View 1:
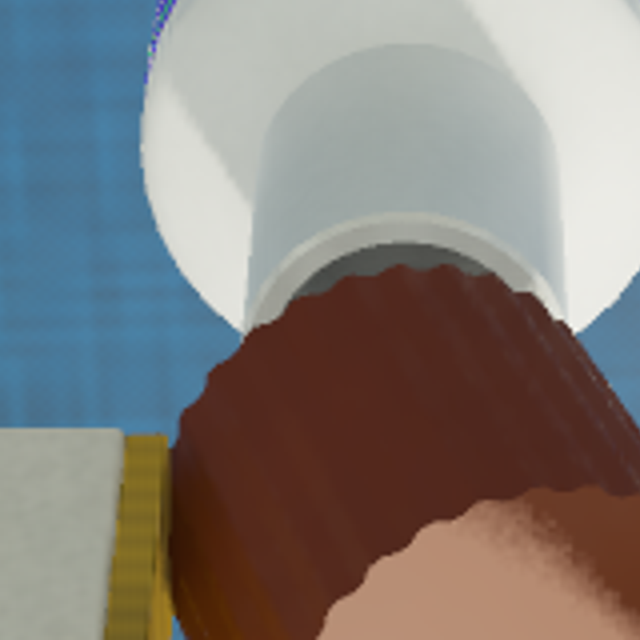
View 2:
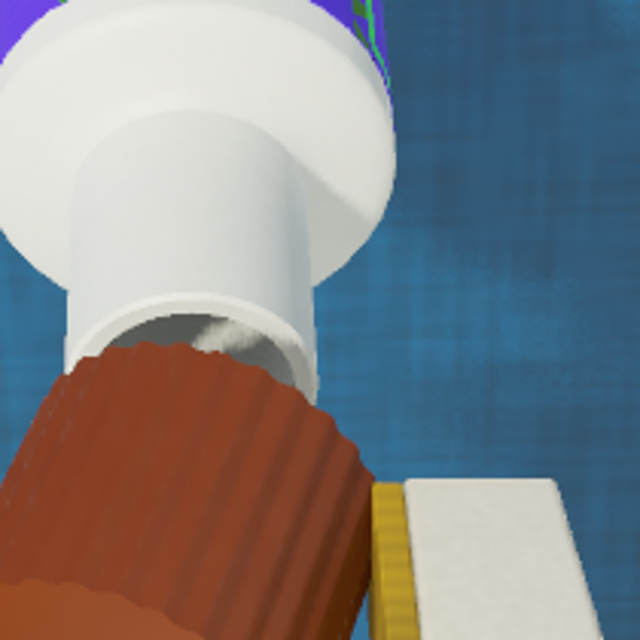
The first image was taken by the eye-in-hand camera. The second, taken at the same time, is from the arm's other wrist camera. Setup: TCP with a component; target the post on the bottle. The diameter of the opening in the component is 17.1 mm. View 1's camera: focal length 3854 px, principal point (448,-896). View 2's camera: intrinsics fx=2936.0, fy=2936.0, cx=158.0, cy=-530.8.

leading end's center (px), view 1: (383,481)
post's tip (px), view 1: (405,363)
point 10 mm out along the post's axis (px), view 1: (402,494)
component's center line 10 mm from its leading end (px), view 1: (458,616)
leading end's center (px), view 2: (208,482)
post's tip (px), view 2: (191,390)
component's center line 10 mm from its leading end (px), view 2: (150,618)
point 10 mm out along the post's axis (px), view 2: (193,523)
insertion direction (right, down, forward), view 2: [0.00, -0.48, 0.88]
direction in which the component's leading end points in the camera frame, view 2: [0.33, -0.46, 0.83]
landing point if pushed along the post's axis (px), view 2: (206,379)
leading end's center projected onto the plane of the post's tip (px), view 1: (385,380)
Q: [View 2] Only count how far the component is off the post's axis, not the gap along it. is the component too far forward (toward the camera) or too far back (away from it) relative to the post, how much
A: too far forward, 0.9 mm
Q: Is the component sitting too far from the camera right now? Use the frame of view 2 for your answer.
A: No
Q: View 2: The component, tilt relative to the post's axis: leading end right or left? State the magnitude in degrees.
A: right, 19 deg
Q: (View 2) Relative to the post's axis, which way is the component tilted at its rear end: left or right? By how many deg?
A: left, 19 deg
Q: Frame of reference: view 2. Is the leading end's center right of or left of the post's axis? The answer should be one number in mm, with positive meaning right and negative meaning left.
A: 0.9
